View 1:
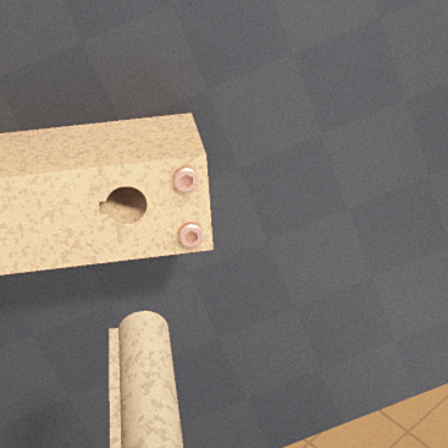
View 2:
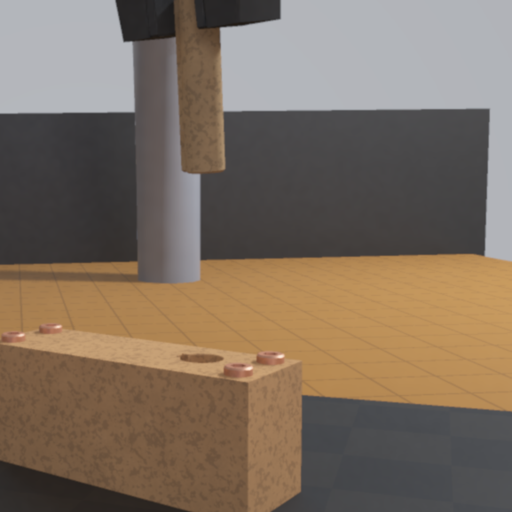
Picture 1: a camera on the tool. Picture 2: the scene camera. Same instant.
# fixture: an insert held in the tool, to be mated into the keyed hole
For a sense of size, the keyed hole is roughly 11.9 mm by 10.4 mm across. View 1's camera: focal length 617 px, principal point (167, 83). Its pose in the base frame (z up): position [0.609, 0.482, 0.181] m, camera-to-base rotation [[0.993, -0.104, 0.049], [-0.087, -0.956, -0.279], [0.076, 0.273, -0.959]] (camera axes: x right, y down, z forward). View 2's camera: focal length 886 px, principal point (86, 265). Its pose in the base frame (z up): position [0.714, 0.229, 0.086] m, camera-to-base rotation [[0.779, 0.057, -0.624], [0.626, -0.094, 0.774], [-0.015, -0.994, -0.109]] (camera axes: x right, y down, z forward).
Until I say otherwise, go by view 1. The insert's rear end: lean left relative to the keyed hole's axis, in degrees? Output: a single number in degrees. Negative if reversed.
-1
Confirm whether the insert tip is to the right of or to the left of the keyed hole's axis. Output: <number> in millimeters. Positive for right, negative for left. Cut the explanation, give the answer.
+2
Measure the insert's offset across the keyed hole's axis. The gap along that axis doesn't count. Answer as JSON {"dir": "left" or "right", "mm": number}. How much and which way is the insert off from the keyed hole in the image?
{"dir": "right", "mm": 2}
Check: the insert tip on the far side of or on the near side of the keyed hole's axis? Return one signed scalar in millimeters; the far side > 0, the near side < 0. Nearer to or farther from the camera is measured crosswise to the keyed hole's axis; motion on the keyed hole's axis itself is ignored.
+2
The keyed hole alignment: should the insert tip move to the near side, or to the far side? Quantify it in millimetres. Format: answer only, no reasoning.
2 mm to the near side
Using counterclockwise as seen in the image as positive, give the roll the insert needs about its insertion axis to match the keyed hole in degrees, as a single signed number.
4
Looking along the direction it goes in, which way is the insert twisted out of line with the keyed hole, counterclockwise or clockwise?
It's twisted 4° clockwise out of line.
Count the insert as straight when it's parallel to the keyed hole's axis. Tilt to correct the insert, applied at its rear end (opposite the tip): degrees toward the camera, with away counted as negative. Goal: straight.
5°
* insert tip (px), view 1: (142, 329)
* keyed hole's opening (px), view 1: (126, 205)
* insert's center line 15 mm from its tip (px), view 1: (148, 398)
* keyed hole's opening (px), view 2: (201, 358)
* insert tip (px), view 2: (205, 172)
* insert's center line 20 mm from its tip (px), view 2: (202, 85)
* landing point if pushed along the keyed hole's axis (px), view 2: (205, 360)
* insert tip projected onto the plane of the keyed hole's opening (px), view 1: (136, 211)
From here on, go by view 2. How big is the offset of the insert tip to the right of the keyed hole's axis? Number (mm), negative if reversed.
+1
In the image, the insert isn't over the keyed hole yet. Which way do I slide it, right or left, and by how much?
Left, 1 mm
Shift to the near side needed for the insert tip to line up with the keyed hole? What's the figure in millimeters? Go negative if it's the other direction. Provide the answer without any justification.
-3
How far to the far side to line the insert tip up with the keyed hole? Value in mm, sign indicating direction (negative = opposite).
+3
